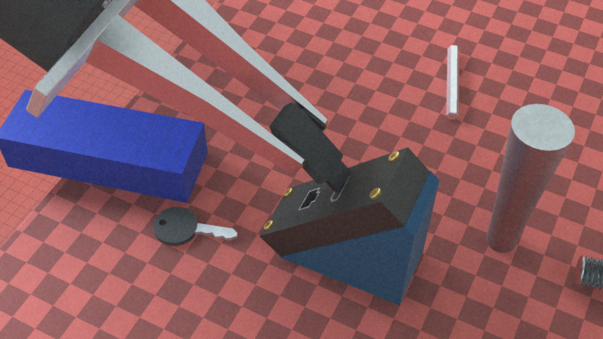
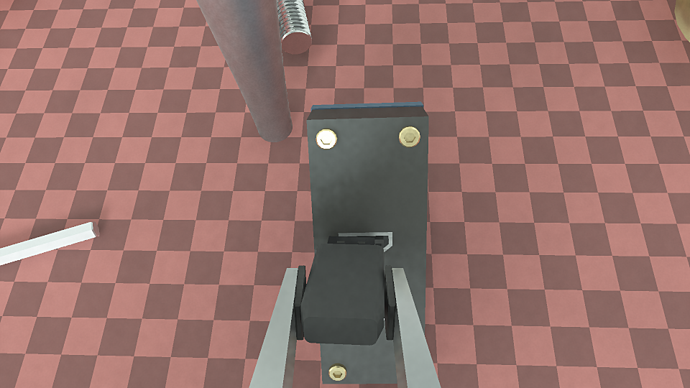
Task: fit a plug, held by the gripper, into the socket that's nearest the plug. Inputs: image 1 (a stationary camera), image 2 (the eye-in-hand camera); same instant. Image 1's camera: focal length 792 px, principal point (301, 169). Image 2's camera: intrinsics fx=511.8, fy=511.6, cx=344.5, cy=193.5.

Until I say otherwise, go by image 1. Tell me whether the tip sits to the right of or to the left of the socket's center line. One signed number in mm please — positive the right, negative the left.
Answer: 3.4
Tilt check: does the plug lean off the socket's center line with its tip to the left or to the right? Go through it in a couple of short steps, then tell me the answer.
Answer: Tip at (342, 182)
30 mm back along its center line: (303, 139)
If it were straight, that would be at (302, 140)
The difference has a component of 1.7 px to the right
At about 2.1 px/mm, that's 1.7 / 2.1 = 0.8 mm
Its rear end leans asin(0.8 / 30) = 2° that way, so its tip points to the left
Final answer: left
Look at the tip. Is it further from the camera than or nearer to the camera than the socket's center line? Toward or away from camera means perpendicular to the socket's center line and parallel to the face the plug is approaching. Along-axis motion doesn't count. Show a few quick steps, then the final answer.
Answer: Image 1: tip at (342, 182), socket at (339, 189)
Image 2: tip at (351, 243), socket at (365, 243)
Let g be the gap along the axis, d the offset away from image 1's camera, and s the offset to the right in image 1
s ≈ 3.4 mm
In image 1 it looks 1.3 mm out along the axis: 0.92 g + 0.39 d = 1.3
In image 2 it looks -4.2 mm across the axis (right is positive): -0.62 d - 0.79 s = -4.2
Solving: g = 0.4 mm, d = 2.4 mm
Final answer: further
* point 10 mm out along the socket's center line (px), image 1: (326, 175)
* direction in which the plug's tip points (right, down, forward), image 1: [0.64, 0.69, 0.32]
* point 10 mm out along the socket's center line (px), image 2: (365, 257)
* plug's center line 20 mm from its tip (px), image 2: (347, 274)
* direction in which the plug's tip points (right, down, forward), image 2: [0.07, -0.33, 0.94]
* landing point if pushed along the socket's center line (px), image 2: (351, 242)
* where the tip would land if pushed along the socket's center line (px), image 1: (342, 183)
